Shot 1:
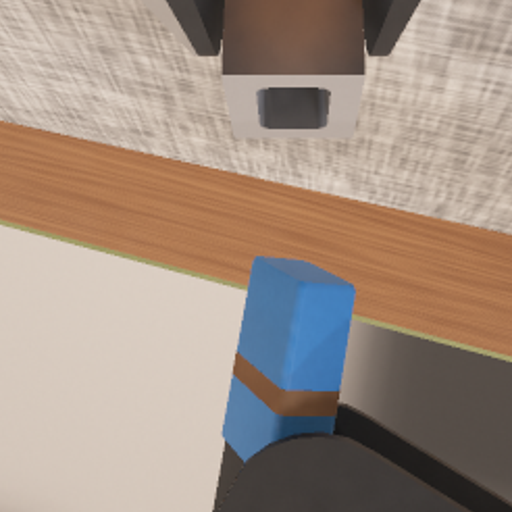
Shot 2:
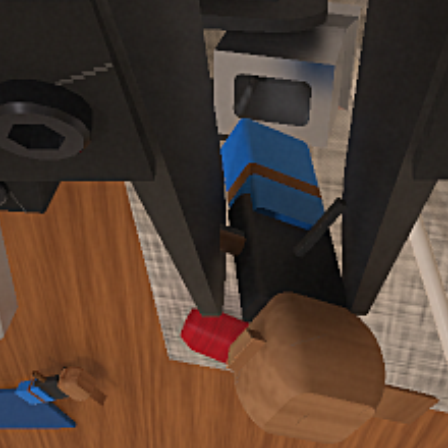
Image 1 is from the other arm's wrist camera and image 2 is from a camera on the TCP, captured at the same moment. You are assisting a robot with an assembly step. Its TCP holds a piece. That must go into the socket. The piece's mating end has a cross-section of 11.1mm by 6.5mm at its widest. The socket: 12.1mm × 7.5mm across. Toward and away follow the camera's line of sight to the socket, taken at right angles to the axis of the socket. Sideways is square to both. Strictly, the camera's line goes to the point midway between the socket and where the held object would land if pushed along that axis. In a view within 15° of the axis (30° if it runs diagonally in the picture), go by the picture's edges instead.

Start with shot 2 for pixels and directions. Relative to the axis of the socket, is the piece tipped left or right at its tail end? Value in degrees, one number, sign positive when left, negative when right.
-21
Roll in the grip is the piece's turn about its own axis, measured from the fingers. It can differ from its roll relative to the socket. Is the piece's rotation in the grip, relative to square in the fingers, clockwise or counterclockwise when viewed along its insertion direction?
Clockwise
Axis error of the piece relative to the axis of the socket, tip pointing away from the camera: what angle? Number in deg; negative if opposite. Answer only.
-4
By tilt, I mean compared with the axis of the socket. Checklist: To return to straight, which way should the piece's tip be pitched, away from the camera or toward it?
The tip should be pitched 4° away from the camera.
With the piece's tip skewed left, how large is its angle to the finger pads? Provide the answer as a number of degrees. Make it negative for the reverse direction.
8
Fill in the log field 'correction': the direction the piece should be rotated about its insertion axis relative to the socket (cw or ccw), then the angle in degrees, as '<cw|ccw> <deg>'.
ccw 29
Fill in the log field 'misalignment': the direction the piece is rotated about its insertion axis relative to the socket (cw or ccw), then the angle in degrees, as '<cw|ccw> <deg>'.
cw 29
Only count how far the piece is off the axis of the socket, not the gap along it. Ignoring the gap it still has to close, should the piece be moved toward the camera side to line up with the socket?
No
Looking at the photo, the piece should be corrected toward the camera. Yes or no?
No
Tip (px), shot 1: (303, 270)
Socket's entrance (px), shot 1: (293, 109)
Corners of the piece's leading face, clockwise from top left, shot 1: (253, 255), (305, 260), (357, 286), (300, 281)
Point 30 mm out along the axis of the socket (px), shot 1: (293, 430)
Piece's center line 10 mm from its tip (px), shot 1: (285, 375)
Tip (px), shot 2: (264, 146)
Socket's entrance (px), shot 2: (271, 100)
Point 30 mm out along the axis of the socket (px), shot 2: (226, 203)
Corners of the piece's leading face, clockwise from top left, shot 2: (242, 115), (307, 143), (284, 173), (220, 149)
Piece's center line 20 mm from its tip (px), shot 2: (285, 251)
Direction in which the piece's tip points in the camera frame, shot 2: [-0.14, -0.76, 0.63]
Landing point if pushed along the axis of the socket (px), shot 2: (285, 96)
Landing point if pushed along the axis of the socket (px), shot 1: (302, 116)
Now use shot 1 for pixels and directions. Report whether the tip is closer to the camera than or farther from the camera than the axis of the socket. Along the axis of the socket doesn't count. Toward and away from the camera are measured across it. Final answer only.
Farther
